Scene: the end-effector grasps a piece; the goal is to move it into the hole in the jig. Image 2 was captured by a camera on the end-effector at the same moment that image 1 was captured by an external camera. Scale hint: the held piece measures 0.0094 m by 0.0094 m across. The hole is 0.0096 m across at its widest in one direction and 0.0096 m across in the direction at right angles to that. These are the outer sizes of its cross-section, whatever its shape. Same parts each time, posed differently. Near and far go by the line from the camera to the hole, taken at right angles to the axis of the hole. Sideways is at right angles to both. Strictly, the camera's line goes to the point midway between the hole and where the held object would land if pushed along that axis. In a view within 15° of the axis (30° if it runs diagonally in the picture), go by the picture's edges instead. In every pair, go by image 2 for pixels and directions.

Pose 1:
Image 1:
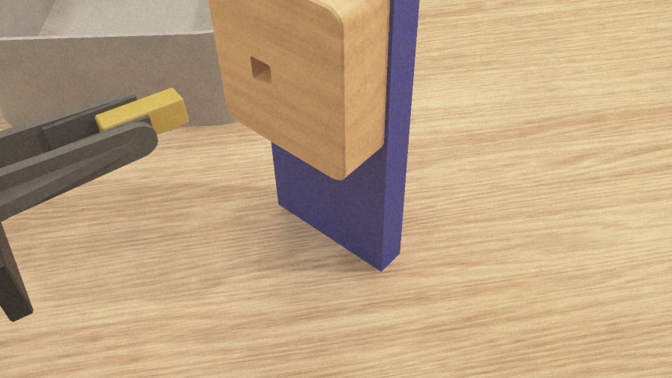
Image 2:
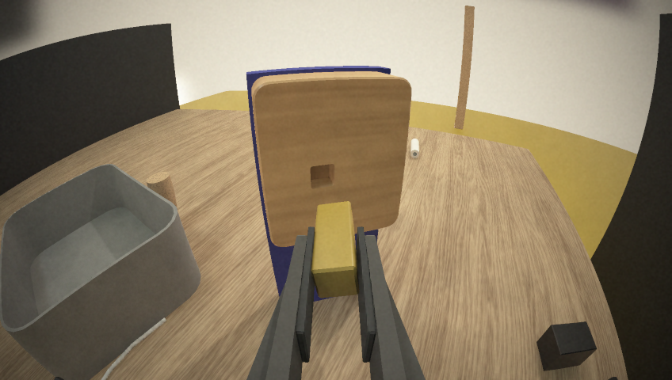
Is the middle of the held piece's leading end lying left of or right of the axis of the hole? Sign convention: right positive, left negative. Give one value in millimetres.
-3
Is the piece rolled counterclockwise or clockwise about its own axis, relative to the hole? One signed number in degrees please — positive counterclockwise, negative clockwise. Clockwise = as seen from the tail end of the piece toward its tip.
9
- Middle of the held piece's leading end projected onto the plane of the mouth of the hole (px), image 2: (311, 170)
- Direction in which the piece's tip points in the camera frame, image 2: [0.00, -0.49, 0.87]

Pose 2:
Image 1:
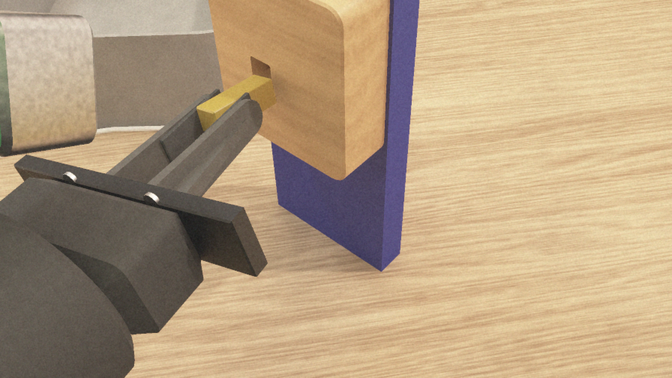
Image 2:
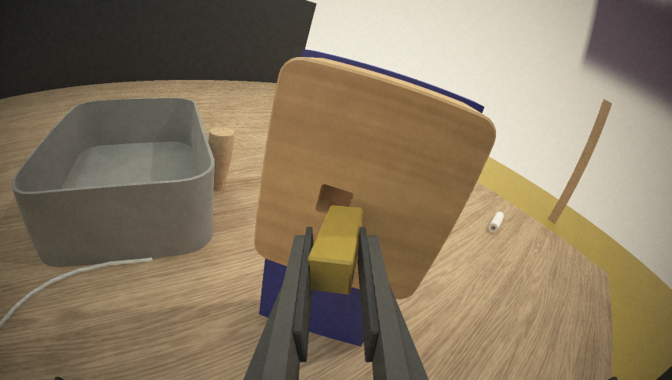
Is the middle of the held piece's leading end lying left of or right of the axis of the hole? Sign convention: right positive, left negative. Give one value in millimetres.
5
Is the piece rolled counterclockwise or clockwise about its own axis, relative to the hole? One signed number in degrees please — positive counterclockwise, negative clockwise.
14
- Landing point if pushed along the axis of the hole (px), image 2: (347, 214)
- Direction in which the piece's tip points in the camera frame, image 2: [0.17, -0.37, 0.91]
